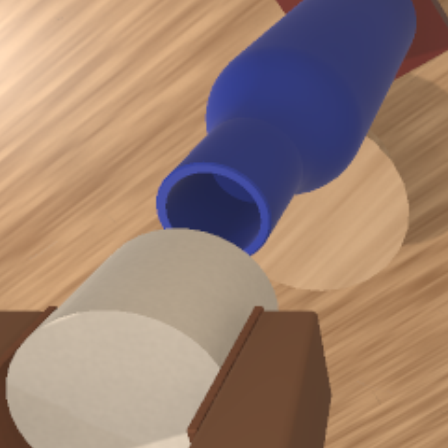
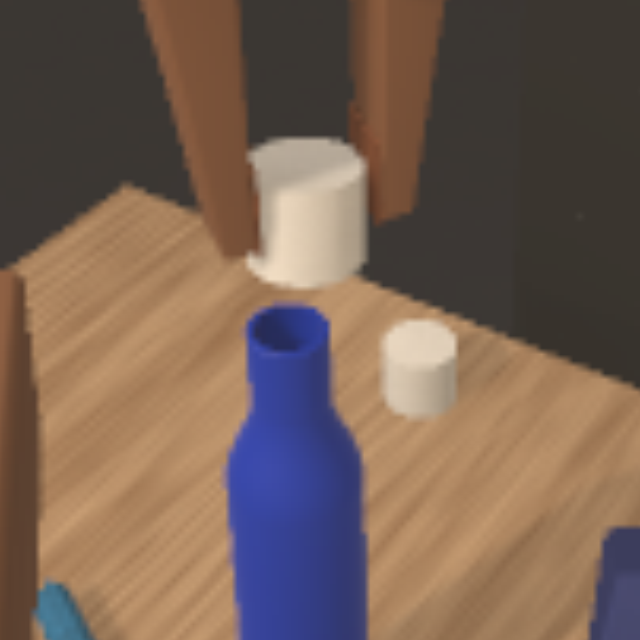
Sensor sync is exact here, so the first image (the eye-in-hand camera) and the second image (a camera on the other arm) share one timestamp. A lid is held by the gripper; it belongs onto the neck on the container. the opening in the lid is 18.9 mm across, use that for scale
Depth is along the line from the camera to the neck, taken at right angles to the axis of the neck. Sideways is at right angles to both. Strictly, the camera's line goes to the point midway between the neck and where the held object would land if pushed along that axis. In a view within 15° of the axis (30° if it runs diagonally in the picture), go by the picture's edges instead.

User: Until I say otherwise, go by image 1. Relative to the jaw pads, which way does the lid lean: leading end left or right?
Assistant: Left
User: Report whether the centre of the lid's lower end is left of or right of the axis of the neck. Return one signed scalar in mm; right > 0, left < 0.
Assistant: 4.7
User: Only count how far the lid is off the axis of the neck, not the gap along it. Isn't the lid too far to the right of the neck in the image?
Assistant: Yes
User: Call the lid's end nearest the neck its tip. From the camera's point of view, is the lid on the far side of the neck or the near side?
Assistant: The far side
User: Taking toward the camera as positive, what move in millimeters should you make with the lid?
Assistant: 0.6 mm
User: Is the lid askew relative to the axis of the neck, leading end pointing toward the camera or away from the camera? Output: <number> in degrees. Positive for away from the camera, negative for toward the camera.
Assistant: 6.0
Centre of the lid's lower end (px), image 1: (189, 307)
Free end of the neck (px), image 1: (213, 214)
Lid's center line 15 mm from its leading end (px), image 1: (143, 373)
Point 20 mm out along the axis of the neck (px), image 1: (157, 287)
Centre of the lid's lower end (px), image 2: (305, 257)
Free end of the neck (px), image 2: (287, 328)
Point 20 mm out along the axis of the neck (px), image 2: (283, 249)
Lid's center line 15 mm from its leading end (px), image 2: (304, 190)
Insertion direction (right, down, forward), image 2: [0.03, 0.87, 0.49]
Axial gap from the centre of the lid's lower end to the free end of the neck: 19.5 mm
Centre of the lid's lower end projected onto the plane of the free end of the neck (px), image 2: (308, 334)
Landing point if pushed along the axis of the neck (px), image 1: (239, 234)
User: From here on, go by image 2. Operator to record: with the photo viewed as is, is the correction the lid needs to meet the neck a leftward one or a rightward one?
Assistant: Leftward
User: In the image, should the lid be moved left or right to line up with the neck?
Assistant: Left
